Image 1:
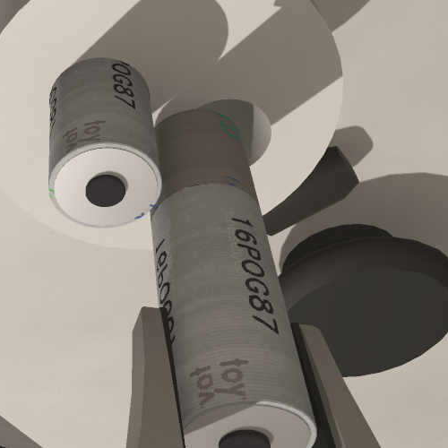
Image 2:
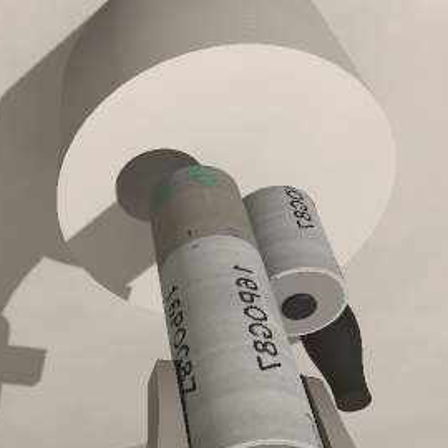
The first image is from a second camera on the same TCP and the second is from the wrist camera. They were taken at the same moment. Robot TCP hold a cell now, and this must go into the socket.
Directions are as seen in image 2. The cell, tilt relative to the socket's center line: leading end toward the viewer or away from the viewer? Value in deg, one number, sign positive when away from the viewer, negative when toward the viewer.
-1
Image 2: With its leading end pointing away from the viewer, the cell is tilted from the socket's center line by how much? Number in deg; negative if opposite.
-1
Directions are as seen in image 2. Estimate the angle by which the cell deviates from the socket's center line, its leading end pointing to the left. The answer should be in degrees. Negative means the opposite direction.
1
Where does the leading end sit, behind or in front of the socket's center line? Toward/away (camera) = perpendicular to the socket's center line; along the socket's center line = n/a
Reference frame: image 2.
Behind
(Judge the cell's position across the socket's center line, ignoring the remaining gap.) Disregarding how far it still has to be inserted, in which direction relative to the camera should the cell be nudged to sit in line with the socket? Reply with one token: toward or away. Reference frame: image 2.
toward
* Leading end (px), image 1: (193, 148)
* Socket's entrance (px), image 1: (222, 139)
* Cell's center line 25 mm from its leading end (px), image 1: (206, 228)
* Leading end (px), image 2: (193, 202)
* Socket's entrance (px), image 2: (160, 187)
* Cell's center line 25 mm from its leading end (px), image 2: (211, 277)
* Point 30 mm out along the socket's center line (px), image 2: (173, 275)
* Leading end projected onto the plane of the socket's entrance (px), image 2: (191, 190)
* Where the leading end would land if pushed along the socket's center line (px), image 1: (190, 136)
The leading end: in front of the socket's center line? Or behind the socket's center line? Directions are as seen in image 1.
In front
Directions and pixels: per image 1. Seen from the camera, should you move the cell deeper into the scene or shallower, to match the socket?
Deeper
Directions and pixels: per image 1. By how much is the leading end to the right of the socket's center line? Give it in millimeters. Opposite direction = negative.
-6.6
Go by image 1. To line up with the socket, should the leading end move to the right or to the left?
Right
